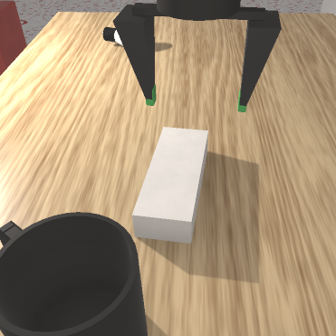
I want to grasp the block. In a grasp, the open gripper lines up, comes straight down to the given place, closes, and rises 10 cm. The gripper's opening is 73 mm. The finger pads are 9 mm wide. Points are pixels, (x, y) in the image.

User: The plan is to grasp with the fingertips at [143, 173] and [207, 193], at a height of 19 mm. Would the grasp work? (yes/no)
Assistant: yes
